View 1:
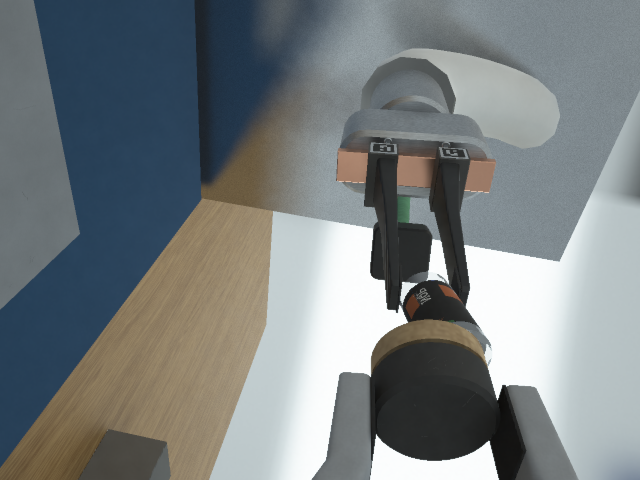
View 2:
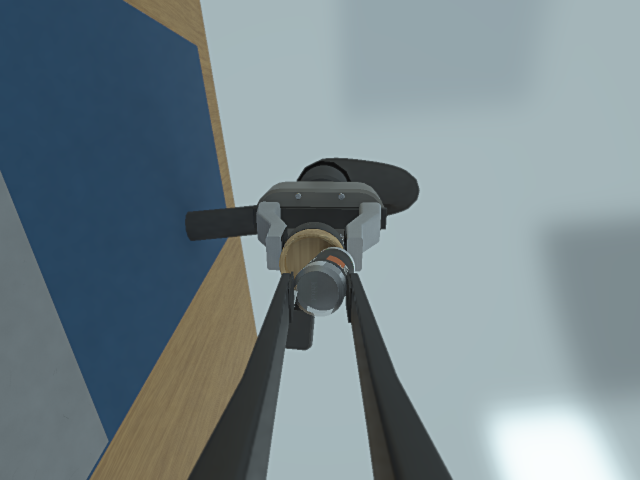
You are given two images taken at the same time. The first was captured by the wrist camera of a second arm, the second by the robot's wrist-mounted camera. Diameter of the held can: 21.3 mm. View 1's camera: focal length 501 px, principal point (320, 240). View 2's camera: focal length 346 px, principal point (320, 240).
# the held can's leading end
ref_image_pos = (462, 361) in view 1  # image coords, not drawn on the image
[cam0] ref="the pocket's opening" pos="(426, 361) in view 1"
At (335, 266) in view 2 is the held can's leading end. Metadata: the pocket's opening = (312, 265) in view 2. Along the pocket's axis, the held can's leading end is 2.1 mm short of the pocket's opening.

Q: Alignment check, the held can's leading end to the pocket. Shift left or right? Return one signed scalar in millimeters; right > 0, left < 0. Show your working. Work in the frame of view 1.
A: Leading end at (462, 361), pocket at (426, 361)
Gap along the axis ≈ 2.1 mm
Pushed straight in, it lands at (464, 366)
Its miss has a component of 36.0 px right
Scale that way ≈ 3.2 px/mm
Offset = 36.0 / 3.2 = 11.2 mm
So: -11.2
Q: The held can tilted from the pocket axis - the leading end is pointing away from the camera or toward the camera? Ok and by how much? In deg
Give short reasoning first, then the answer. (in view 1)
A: Leading end at (462, 361)
30 mm back along its center line: (435, 313)
If it were straight, that would be at (449, 302)
The difference has a component of 7.3 px away from the camera
At about 2.07 px/mm, that's 7.3 / 2.07 = 3.5 mm
Its tail end leans asin(3.5 / 30) = 7° that way, so its leading end points toward the camera
So: toward, 7 degrees
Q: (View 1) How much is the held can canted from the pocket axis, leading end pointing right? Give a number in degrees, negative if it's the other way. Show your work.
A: Leading end at (462, 361)
30 mm back along its center line: (435, 313)
If it were straight, that would be at (449, 302)
The difference has a component of 16.2 px left
At about 2.73 px/mm, that's 16.2 / 2.73 = 5.9 mm
Its tail end leans asin(5.9 / 30) = 11° that way, so its leading end points right
So: 11
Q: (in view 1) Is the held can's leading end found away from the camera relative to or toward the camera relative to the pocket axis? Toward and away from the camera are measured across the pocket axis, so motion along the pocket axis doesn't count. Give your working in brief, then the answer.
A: View 1: leading end at (462, 361), pocket at (426, 361)
View 2: leading end at (335, 266), pocket at (312, 265)
Let g be the gap along the axis, d the offset away from view 1's camera, and s the offset to the right in view 1
s ≈ 11.3 mm
In view 1 it looks -1.0 mm out along the axis: 0.71 g - 0.7 d + 0.03 s = -1.0
In view 2 it looks -1.4 mm out along the axis: 0.39 g - 0.91 d + 0.13 s = -1.4
Solving: g = 2.1 mm, d = 4.1 mm
So: away
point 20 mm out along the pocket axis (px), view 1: (420, 320)
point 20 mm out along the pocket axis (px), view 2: (309, 282)
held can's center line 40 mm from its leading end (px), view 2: (320, 287)
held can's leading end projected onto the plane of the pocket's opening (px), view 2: (334, 264)
